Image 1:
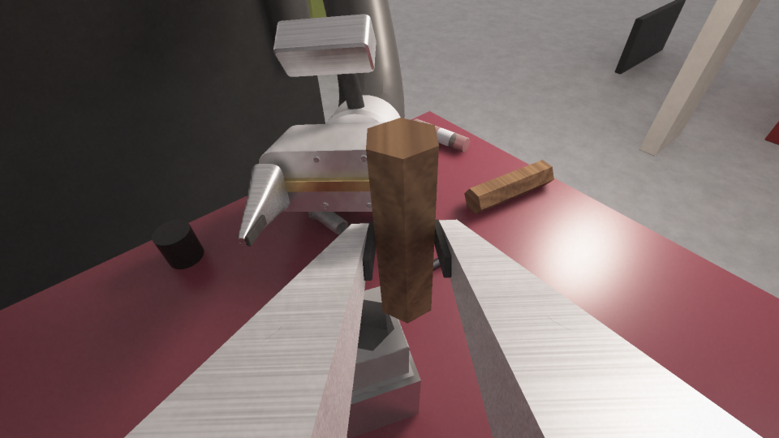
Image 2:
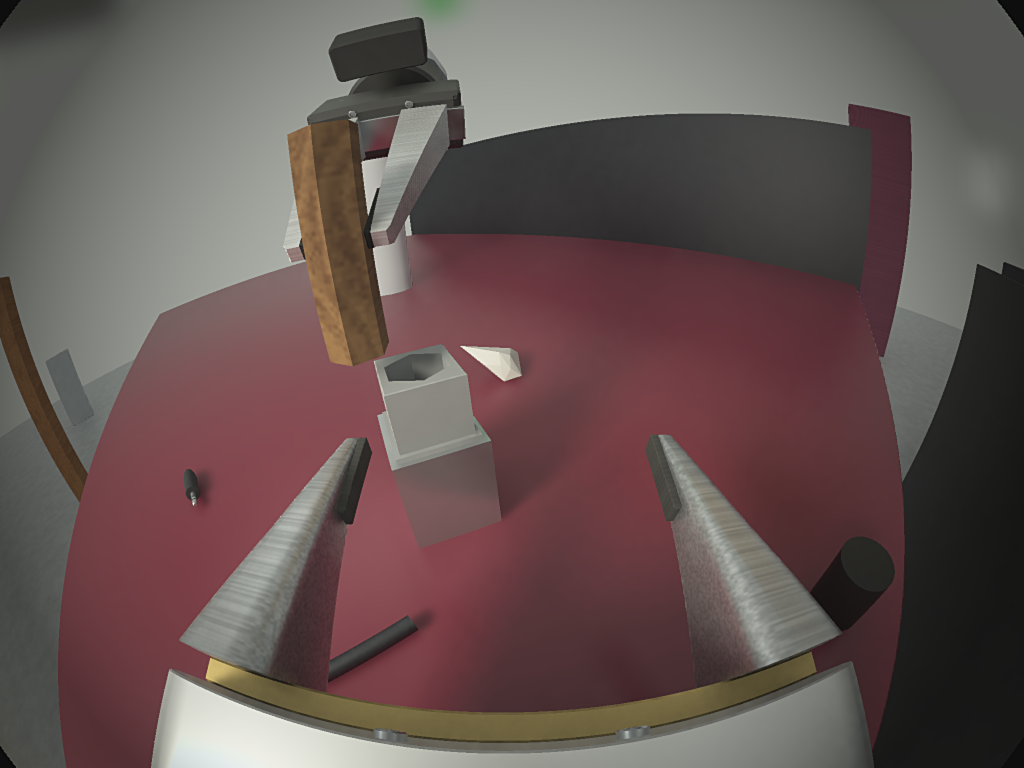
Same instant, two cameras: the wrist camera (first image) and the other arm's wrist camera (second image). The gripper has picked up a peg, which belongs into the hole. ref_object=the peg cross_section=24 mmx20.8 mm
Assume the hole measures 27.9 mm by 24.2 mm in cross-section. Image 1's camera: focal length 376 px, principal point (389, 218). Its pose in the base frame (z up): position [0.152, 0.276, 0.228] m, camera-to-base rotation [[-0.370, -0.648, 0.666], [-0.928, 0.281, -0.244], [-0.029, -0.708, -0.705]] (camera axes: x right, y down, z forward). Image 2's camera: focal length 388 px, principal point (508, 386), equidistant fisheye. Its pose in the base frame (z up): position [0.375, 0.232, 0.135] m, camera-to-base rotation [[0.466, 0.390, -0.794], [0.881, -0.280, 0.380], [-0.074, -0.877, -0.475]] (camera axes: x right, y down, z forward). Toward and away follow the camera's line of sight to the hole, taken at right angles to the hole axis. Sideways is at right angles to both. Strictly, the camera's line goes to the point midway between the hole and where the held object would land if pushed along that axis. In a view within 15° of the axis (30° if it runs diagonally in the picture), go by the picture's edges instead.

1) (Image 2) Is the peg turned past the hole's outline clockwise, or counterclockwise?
clockwise
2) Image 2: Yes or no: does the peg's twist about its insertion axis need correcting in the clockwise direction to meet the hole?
No
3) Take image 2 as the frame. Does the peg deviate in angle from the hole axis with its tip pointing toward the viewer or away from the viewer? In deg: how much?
away, 3°
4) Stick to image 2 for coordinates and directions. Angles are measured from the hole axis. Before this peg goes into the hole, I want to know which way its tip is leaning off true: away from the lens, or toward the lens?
Away from the lens
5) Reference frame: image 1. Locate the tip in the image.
(406, 299)
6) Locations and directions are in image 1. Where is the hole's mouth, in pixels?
(364, 323)
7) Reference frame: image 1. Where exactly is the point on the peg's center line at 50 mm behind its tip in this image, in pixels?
(403, 215)
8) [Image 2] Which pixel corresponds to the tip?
(360, 351)
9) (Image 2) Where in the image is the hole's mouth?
(416, 366)
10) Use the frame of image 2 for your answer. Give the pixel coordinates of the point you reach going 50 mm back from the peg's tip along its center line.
(333, 217)
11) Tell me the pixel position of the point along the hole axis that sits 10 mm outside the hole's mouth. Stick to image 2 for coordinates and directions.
(411, 342)
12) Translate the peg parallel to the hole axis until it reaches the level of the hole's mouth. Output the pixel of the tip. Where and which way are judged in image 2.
(366, 378)
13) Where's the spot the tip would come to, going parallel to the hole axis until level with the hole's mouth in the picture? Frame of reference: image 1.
(406, 312)
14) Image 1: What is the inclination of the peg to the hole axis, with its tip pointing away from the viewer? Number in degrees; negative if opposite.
-3
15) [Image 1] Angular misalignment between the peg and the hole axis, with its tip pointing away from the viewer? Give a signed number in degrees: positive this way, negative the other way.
-3
